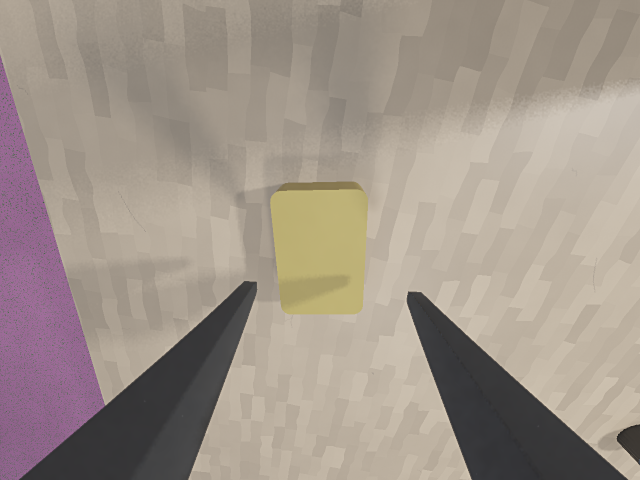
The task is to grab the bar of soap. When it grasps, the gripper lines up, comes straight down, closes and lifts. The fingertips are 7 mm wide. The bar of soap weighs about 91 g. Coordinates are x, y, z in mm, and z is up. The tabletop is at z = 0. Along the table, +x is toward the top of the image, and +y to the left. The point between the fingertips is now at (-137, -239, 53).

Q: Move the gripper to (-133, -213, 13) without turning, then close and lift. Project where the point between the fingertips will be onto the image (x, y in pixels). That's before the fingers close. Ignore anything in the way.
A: (292, 250)

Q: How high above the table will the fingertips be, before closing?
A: 13 mm

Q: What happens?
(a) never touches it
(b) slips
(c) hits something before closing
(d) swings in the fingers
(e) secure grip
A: c
